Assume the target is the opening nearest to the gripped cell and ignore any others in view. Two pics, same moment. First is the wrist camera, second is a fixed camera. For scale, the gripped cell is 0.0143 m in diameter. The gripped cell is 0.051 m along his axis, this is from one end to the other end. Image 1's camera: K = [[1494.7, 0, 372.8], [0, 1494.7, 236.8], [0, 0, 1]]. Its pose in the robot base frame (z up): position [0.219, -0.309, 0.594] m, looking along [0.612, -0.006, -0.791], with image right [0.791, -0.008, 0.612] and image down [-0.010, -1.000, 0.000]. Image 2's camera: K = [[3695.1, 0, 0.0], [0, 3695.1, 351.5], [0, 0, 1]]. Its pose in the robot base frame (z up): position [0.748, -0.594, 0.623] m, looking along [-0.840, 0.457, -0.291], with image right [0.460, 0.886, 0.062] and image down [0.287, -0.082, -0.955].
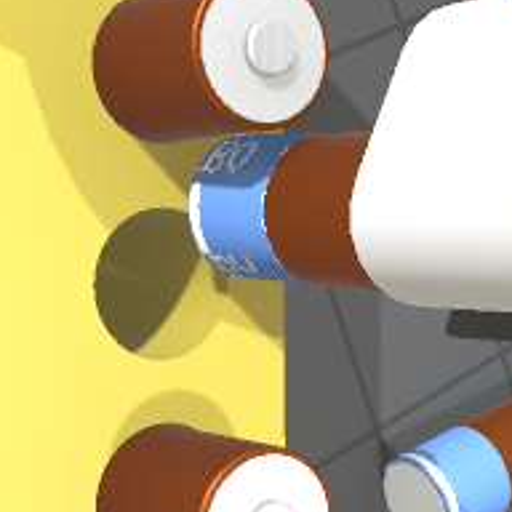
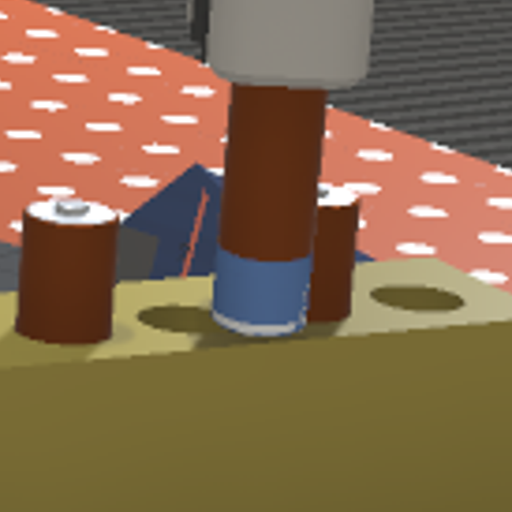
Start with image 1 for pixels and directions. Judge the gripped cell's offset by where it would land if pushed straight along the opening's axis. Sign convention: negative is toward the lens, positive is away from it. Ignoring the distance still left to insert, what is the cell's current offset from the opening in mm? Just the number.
8
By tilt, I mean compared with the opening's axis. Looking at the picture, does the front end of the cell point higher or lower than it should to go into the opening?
higher
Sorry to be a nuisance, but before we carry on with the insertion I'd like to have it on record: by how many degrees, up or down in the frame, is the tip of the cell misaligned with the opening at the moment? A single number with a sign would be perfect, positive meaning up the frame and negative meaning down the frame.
+2.5°
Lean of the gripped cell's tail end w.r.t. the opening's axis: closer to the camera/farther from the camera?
farther
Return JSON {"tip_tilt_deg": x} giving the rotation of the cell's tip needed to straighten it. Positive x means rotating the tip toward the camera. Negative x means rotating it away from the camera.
{"tip_tilt_deg": -4.6}
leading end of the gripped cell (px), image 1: (245,205)
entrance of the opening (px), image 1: (162,283)
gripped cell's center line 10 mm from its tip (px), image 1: (309,208)
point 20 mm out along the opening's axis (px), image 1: (278,289)
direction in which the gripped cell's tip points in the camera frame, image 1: [-0.67, -0.04, 0.74]
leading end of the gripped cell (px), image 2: (258,320)
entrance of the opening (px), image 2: (185,319)
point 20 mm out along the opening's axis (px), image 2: (195,191)
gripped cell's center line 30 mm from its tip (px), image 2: (275,130)
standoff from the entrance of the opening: 2 mm
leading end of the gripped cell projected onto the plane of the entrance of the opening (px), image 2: (257,331)
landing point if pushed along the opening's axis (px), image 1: (235,205)
